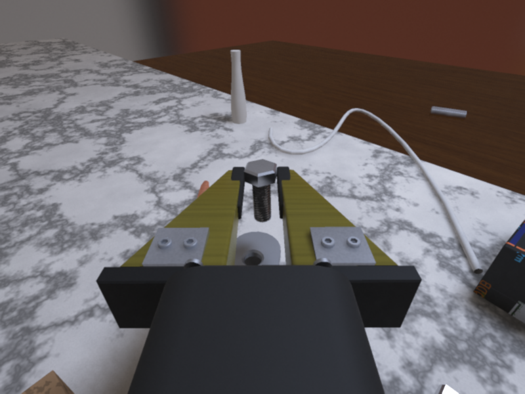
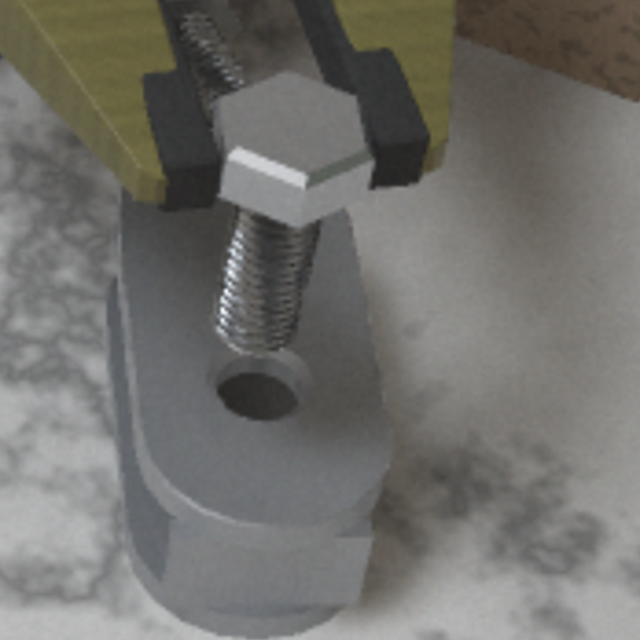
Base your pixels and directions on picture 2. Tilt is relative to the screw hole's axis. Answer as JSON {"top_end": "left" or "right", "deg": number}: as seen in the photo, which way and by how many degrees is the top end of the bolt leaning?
{"top_end": "right", "deg": 2}
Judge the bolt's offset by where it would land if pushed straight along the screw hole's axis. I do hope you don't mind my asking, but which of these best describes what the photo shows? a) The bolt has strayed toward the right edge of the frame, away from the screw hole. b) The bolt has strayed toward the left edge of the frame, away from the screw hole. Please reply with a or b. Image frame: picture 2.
b
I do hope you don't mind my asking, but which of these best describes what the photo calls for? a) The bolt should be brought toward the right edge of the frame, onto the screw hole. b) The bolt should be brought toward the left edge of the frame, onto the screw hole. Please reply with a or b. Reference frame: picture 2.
a
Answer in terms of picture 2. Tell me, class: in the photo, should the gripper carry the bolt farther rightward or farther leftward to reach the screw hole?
It should carry it farther rightward.
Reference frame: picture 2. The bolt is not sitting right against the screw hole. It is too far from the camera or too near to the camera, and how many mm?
Too near to the camera, by 12 mm.
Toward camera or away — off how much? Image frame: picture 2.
12 mm toward the camera.
